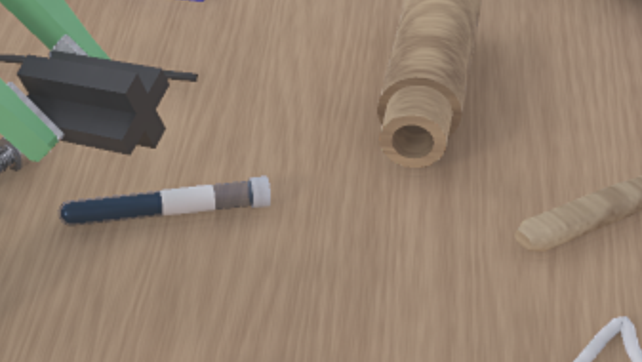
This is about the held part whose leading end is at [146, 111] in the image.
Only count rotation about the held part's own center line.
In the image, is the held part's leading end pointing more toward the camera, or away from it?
Toward

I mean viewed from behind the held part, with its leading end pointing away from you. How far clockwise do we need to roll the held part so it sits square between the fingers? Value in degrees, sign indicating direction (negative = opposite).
-21
